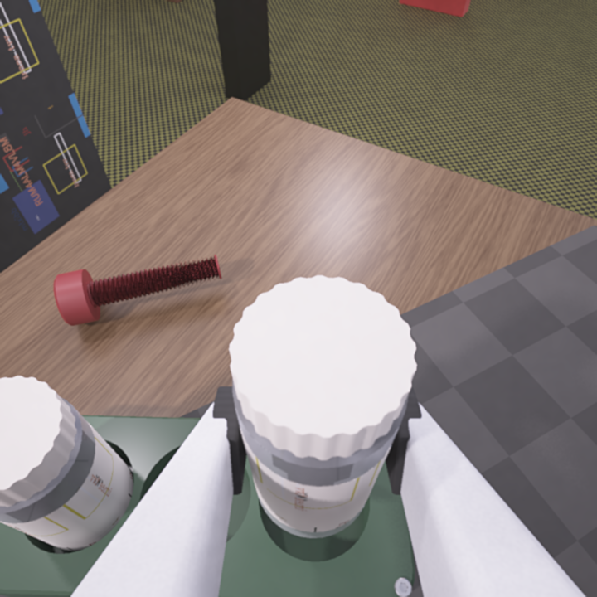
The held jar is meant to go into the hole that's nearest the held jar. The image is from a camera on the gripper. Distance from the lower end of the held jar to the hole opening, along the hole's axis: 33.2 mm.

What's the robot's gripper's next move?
It's lined up and straight, so slide it straight in.
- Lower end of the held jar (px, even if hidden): (312, 476)
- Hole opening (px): (314, 498)
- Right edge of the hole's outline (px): (369, 498)
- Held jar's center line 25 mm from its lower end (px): (314, 451)
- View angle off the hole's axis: 14°
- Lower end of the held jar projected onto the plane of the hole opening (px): (310, 501)
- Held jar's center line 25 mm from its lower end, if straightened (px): (314, 451)
